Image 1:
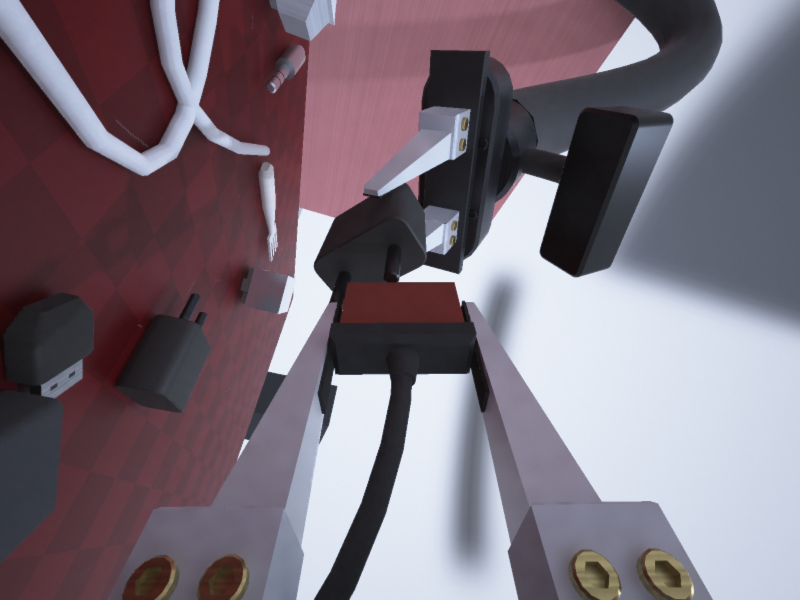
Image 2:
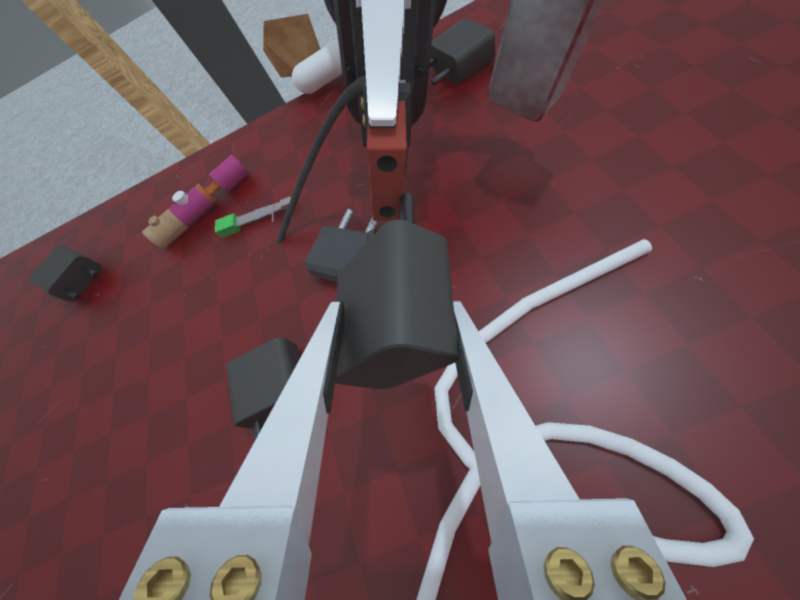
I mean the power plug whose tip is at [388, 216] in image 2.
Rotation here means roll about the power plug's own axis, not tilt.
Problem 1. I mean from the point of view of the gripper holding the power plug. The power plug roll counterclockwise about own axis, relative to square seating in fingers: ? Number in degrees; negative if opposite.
-32

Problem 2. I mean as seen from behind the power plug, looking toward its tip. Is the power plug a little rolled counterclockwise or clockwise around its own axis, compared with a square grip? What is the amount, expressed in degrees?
clockwise, 32°

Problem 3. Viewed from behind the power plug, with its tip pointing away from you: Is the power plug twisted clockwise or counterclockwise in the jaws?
clockwise

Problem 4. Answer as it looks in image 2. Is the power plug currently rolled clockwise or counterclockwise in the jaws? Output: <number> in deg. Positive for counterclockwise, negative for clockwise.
-32
